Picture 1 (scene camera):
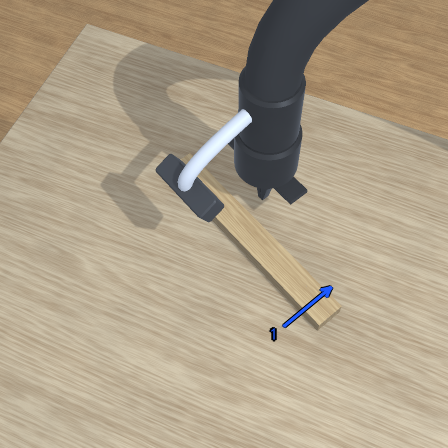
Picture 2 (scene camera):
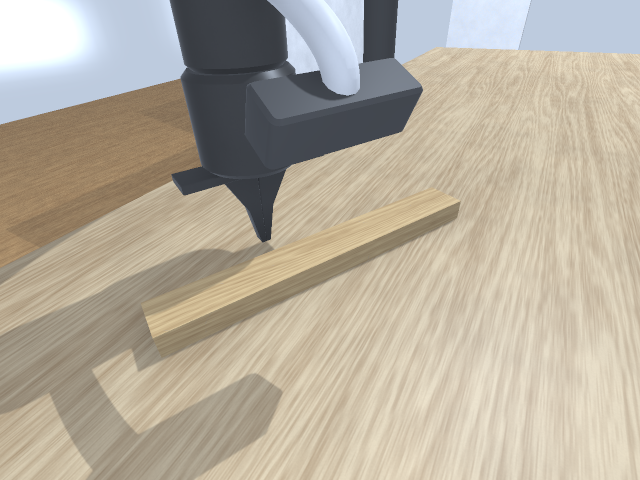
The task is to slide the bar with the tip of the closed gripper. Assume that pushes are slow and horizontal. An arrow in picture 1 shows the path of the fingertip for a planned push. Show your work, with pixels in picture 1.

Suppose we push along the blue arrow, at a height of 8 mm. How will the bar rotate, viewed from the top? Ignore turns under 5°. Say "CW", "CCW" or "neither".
Center of mass: (249, 236)
Path: (284, 325) to (330, 287)
Looking along the push, its line passes 98 mm right of the center of mass.
Pushing on the right turns it counterclockwise.
Answer: CCW
